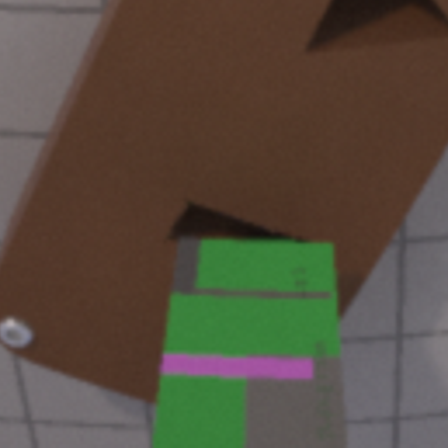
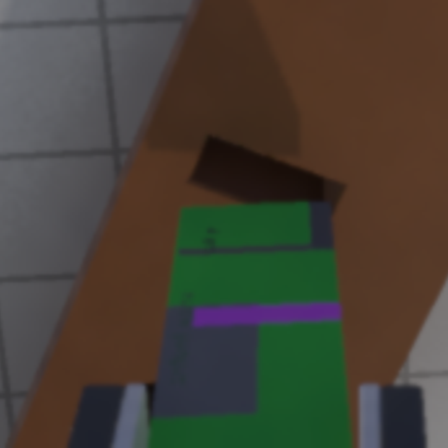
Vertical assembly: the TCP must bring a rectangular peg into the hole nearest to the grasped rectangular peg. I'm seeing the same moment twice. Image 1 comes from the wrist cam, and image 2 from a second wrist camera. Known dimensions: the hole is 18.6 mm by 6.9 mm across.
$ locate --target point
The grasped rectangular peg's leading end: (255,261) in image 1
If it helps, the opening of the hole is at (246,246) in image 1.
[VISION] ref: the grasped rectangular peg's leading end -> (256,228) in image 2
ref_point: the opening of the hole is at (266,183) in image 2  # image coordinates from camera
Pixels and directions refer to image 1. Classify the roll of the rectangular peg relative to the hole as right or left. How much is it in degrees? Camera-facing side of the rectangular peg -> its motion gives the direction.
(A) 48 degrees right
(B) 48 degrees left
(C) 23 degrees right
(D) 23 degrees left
D

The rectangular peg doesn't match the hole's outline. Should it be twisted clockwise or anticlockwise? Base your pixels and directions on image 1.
clockwise

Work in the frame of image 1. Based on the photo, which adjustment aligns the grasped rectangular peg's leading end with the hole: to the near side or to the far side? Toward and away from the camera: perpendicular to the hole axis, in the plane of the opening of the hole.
Far side

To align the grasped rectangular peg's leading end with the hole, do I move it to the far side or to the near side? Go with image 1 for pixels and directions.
Far side

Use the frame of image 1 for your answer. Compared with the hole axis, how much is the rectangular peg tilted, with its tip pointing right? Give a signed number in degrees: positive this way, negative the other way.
3

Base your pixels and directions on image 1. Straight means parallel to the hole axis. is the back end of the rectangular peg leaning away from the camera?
yes

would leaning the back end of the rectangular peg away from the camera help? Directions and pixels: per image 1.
no
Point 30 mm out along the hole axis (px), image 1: (252,407)
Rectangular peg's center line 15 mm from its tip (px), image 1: (253,344)
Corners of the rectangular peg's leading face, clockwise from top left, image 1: (178,237), (332,242), (330,281), (180,276)
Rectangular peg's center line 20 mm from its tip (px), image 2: (254,330)
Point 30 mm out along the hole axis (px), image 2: (252,343)
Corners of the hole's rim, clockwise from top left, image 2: (208,135), (343,185), (323,228), (188,180)
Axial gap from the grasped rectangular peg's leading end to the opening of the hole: 6 mm
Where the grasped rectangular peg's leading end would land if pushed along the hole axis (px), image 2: (259,199)
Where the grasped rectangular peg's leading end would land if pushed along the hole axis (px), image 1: (254,232)

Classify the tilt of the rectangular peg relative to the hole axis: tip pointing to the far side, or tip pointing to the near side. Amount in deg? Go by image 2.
Far side, 3 degrees

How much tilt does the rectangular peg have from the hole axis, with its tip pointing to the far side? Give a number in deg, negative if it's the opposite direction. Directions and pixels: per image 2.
3
